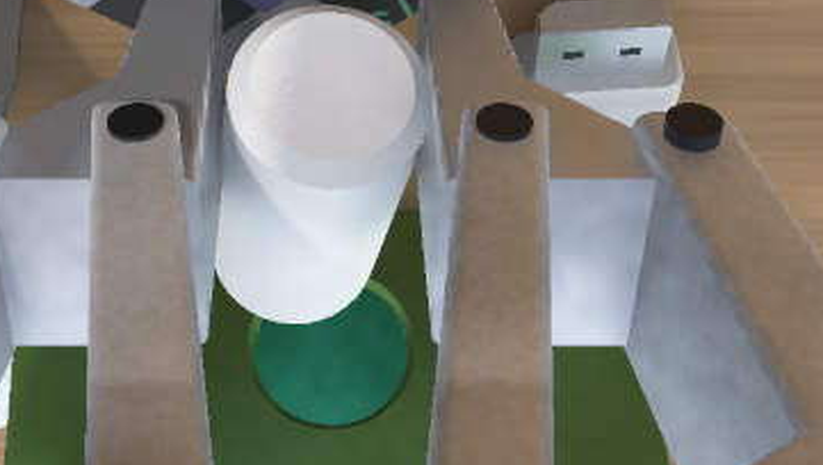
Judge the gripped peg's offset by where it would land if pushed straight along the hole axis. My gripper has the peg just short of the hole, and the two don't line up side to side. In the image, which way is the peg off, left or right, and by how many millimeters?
Left, 4.6 mm
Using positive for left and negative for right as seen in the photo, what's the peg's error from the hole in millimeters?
+4.6 mm
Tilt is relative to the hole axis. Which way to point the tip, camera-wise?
Toward the camera.
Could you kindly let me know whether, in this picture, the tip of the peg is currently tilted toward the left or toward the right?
The tip is tilted toward the left.
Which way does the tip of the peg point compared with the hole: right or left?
Left
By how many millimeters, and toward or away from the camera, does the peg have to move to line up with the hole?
1.9 mm toward the camera.
